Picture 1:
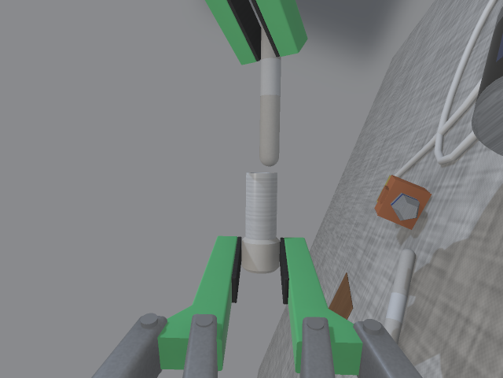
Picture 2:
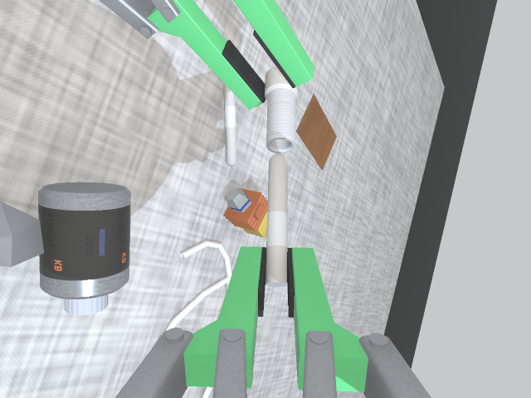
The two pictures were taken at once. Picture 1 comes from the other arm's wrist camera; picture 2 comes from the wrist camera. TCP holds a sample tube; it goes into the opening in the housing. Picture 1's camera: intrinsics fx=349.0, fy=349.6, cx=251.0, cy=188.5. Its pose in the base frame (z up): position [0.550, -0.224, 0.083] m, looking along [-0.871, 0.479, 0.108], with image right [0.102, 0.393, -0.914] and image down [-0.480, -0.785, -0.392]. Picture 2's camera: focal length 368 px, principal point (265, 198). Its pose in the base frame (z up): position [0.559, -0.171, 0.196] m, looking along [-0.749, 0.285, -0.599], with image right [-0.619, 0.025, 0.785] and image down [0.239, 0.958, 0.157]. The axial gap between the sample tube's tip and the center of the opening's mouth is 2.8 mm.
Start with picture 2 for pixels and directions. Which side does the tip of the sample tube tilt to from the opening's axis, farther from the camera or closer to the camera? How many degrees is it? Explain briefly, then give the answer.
If it were straight, the sample tube would be seen about 59° from end-on
It's seen about 59° from end-on
Its rear end leans 59 - 59 = 0°
So: 0 deg
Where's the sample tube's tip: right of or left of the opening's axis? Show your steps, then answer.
Tip at (278, 155), opening at (280, 145)
Gap along the axis ≈ 2.8 mm
Pushed straight in, it lands at (278, 150)
Its miss has a component of 2.6 px left
Scale that way ≈ 2.18 px/mm
Offset = 2.6 / 2.18 = 1.2 mm
So: Left
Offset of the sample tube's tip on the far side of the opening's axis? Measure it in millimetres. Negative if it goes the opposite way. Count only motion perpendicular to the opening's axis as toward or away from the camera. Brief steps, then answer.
Picture 2: tip at (278, 155), opening at (280, 145)
Picture 1: tip at (269, 166), opening at (261, 172)
Let g be the gap along the axis, d the offset away from picture 2's camera, and s the offset to the right in picture 2
s ≈ -1.2 mm
In picture 2 it looks 4.3 mm out along the axis: 0.84 g + 0.54 d = 4.3
In picture 1 it looks 2.9 mm out along the axis: 1.0 g + 0.02 d + 0.02 s = 2.9
Solving: g = 2.9 mm, d = 3.5 mm
So: 3.5
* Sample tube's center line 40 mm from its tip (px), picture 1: (270, 71)
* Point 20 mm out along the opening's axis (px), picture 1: (262, 125)
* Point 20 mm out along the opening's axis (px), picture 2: (280, 185)
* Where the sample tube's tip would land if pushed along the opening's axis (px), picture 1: (268, 172)
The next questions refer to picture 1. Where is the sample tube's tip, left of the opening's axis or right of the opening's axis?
Right
